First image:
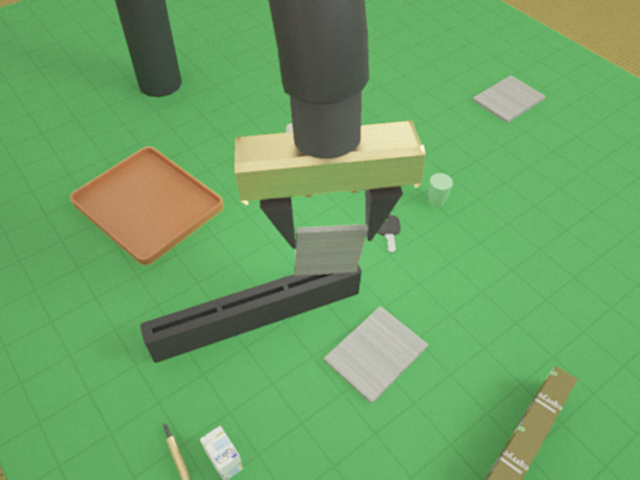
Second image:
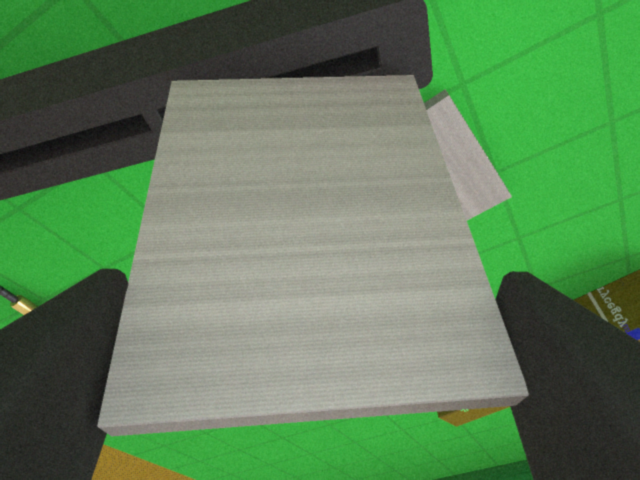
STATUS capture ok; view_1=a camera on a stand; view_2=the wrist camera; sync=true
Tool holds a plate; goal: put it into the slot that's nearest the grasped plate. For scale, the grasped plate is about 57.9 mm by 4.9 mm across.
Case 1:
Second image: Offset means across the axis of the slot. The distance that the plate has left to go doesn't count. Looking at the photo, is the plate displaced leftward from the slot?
No

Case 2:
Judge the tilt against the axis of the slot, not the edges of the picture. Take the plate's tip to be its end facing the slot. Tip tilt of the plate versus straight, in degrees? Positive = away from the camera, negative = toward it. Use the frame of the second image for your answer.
-8.0°

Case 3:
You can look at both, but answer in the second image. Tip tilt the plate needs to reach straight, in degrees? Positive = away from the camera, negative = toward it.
+8.0°

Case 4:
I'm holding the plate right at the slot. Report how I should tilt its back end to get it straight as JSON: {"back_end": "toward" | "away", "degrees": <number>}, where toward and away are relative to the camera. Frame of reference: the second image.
{"back_end": "toward", "degrees": 8.0}

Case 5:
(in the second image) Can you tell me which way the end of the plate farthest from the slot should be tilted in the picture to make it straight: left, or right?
Left

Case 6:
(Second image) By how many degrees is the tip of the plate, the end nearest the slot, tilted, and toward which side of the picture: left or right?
3.1° to the left

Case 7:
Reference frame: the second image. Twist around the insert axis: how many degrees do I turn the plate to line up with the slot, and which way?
15.9°, counterclockwise

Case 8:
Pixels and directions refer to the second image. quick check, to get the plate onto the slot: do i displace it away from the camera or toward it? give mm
away from the camera, 3.2 mm

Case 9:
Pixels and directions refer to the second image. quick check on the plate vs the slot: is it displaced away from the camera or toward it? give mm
toward the camera, 3.2 mm

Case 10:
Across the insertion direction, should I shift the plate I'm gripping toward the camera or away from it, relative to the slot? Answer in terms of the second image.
I should shift it away from the camera.
